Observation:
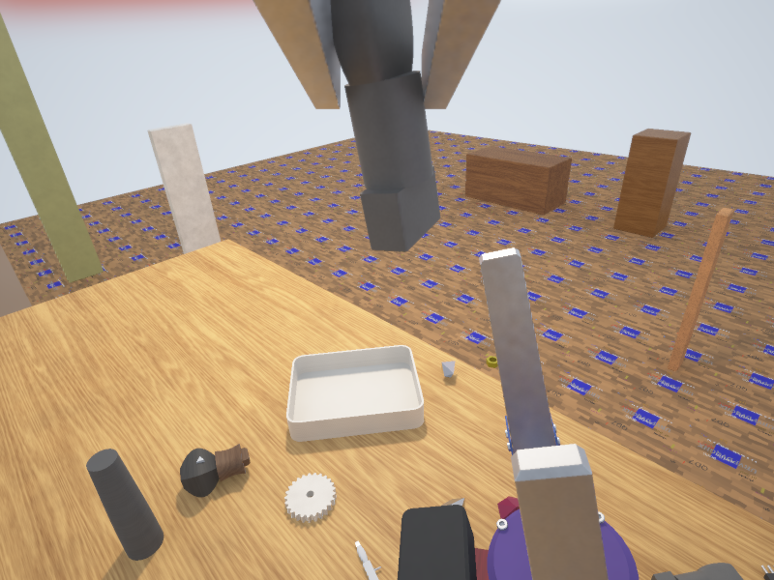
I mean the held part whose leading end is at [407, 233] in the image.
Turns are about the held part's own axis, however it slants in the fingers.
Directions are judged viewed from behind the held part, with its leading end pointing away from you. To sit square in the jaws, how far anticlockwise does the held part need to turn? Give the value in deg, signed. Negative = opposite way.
28

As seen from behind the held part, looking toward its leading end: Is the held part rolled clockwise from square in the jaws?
yes
